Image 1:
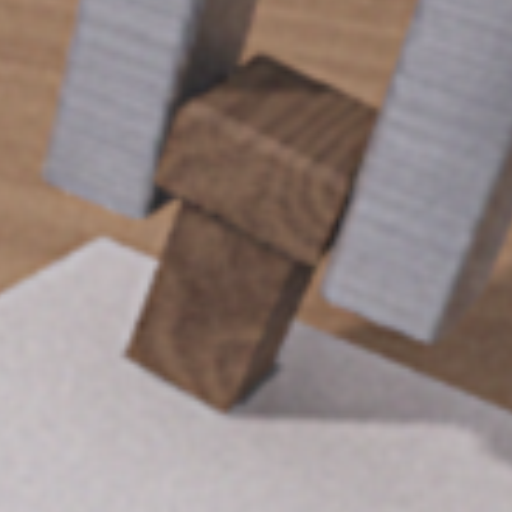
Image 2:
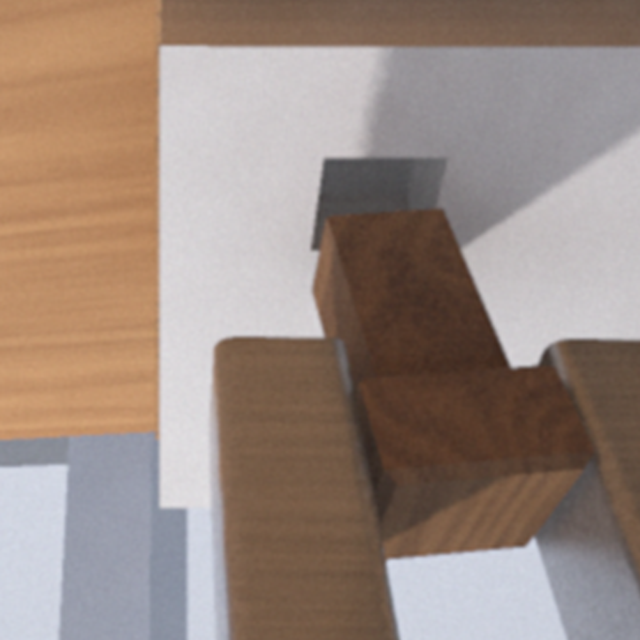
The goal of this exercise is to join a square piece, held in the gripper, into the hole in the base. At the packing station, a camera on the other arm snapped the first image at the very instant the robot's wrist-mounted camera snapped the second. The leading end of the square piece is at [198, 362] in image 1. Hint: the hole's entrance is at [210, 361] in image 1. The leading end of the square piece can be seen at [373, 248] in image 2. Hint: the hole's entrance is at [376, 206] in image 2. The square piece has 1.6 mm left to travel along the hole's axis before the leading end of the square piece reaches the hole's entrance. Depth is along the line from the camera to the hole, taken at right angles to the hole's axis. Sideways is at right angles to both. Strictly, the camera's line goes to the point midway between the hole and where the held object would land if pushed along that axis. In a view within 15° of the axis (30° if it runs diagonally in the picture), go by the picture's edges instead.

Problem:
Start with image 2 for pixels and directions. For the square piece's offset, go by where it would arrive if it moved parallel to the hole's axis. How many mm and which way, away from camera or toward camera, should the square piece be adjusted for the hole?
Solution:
4.6 mm toward the camera.

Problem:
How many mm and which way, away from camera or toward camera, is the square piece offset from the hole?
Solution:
4.6 mm away from the camera.

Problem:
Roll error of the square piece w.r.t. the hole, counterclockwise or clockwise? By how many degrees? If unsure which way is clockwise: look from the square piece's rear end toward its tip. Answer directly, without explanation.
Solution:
0 deg

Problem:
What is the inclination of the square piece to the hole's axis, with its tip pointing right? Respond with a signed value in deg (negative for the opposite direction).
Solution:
-3

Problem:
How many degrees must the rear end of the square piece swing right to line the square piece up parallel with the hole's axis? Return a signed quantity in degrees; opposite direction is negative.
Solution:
-3

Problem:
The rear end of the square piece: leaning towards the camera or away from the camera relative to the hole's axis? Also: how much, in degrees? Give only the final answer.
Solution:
away, 10 deg

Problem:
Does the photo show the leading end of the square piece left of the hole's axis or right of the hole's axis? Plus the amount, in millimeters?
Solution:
left, 1.5 mm

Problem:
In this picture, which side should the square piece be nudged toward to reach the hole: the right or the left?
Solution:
It should be nudged toward the right.
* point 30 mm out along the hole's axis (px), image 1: [292, 109]
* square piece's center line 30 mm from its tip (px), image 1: [296, 127]
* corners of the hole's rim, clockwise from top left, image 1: [133, 355], [181, 320], [284, 366], [241, 405]
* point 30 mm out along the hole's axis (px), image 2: [440, 427]
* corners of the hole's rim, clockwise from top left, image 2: [323, 157], [448, 158], [425, 251], [310, 250]
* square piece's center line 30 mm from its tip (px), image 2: [460, 500]
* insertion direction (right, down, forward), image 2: [0.02, -0.63, 0.78]
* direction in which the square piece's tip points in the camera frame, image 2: [-0.09, -0.73, 0.68]
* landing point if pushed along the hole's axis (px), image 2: [371, 238]
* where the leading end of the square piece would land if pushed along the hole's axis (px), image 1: [194, 375]

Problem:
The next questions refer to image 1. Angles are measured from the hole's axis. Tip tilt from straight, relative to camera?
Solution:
9° away from the camera.

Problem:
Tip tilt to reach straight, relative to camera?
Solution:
9° toward the camera.
